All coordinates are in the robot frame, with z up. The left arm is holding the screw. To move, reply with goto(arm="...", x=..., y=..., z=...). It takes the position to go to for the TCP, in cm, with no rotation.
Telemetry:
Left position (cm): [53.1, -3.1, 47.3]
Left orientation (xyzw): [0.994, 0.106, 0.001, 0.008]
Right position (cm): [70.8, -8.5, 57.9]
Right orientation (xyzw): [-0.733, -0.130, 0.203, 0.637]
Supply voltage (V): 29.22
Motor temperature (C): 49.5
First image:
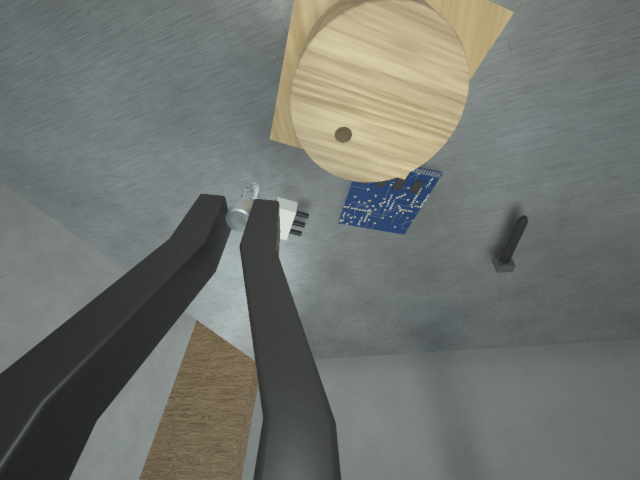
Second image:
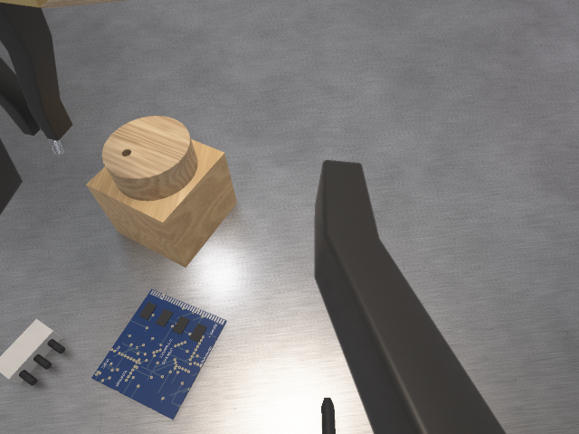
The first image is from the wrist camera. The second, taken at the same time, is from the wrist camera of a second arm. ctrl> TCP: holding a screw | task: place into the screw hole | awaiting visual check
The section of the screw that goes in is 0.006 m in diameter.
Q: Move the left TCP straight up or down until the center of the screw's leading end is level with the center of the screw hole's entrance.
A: goto(arm="left", x=53.1, y=-3.1, z=46.2)
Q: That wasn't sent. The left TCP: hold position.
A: goto(arm="left", x=53.1, y=-3.1, z=47.3)
